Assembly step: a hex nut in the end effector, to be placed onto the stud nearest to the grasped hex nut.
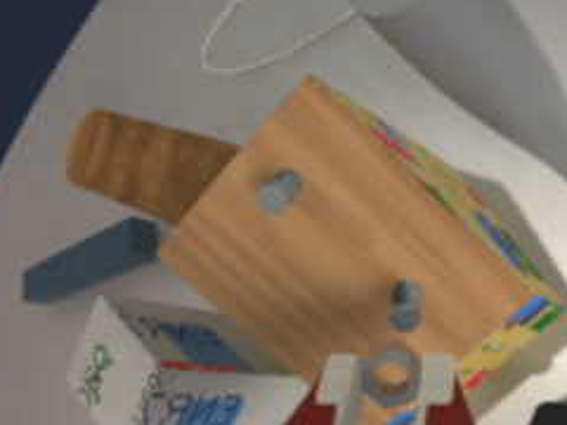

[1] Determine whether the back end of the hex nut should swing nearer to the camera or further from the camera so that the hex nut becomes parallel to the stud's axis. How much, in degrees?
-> further, 5°
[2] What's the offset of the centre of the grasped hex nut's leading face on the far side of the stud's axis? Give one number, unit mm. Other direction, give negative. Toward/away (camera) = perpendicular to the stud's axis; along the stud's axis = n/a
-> +4.3
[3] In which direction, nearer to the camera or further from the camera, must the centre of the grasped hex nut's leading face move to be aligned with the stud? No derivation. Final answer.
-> nearer
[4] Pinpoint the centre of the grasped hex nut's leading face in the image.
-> (392,367)
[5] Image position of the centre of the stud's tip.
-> (404,319)
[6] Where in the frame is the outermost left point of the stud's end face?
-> (388,317)
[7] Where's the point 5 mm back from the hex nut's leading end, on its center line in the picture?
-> (392,376)
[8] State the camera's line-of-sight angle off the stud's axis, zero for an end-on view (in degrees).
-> 24°
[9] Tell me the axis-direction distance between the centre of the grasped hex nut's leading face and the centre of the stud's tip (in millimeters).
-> 17.6 mm
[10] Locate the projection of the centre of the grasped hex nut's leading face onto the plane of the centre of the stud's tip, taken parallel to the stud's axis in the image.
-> (396,334)
